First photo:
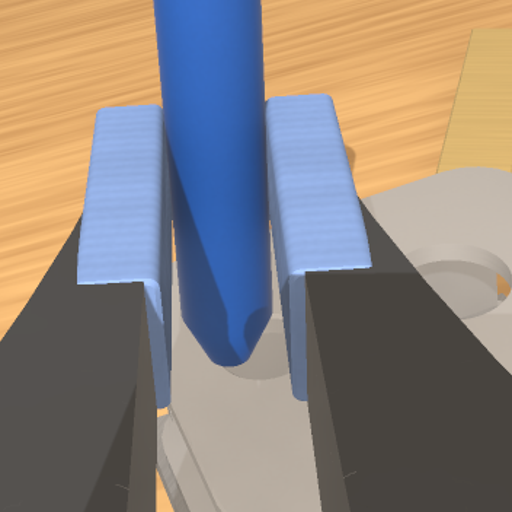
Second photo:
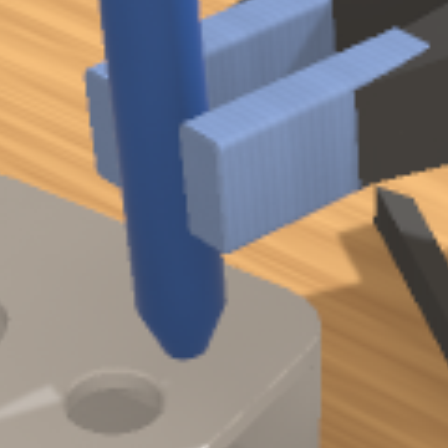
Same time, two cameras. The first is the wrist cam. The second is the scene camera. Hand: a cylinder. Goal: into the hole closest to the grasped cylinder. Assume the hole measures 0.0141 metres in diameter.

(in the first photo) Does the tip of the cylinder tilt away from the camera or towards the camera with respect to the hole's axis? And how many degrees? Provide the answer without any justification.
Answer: towards, 0.2°

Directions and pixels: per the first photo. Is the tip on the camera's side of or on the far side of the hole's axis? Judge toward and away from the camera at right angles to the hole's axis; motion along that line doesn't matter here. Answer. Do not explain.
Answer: camera's side

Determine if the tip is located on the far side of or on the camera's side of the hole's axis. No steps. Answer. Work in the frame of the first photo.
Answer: camera's side

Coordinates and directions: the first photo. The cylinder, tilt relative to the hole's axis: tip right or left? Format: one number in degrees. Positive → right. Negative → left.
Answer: -5.7

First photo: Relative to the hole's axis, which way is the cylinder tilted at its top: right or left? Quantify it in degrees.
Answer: right, 5.7°

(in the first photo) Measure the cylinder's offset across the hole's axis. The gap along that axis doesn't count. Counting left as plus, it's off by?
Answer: 5.4 mm

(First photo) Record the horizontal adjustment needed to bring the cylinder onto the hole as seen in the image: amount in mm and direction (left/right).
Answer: 5.4 mm right
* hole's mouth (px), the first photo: (264, 345)
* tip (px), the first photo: (229, 352)
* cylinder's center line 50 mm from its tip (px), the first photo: (209, 36)
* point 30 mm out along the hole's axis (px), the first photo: (236, 184)
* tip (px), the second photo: (185, 347)
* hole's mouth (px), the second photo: (114, 400)
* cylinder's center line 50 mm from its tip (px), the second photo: (152, 35)
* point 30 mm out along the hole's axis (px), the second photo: (105, 232)
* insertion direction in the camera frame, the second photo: [0.00, 0.76, 0.65]
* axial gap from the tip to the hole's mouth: 8.0 mm
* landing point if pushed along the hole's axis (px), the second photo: (187, 389)
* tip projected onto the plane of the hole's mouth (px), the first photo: (237, 393)

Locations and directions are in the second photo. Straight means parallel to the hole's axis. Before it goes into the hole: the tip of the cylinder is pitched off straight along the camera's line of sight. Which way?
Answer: Toward the lens
